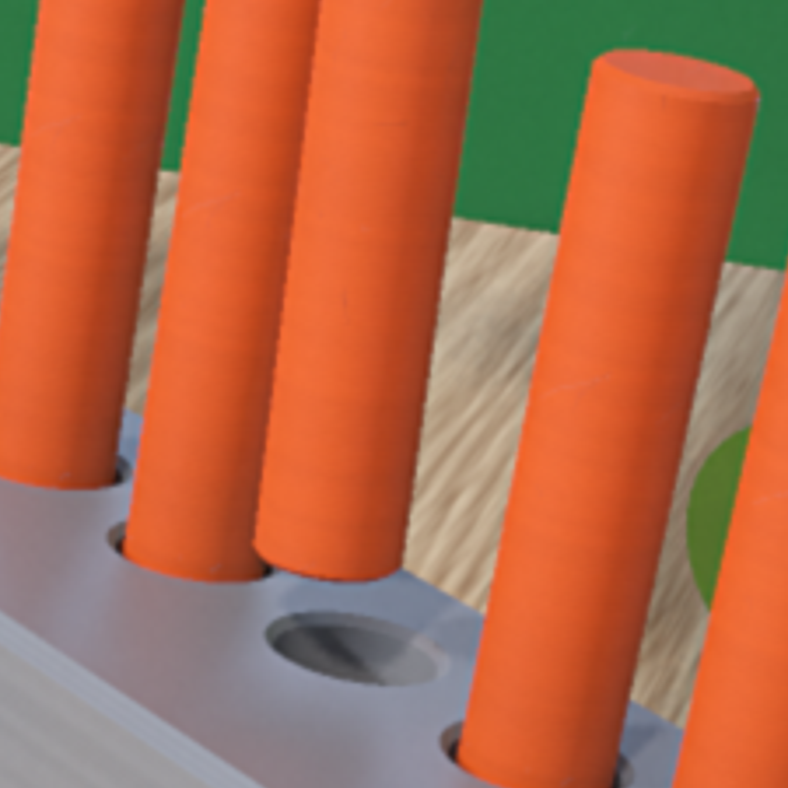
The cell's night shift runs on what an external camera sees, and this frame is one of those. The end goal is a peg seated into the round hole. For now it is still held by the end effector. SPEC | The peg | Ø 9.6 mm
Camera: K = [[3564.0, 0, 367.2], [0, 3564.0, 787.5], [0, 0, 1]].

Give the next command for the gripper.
Swing the peg's tail end 2° to the right, pivoting on its tip. Shift the peg 2.8 mm to the right. Then guide it straight in.
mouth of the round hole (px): (357, 647)
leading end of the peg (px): (328, 559)
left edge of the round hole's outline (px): (274, 633)
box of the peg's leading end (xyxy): [260, 535, 395, 583]
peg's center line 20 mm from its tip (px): (368, 253)
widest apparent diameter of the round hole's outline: 167 px
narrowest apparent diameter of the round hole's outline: 60 px
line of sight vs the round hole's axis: 69°
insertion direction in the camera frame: [-0.17, 0.90, 0.39]
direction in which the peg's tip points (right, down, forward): [-0.13, 0.91, 0.39]
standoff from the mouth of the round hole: 5.7 mm
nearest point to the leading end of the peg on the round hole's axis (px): (372, 564)
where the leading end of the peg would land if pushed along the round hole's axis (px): (313, 642)
